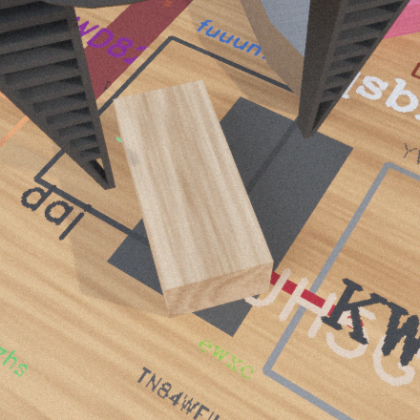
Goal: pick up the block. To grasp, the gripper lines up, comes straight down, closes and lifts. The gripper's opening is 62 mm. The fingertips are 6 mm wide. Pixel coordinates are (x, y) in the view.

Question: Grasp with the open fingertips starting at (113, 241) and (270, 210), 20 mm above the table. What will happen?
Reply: It's held firmly, and lifts cleanly.
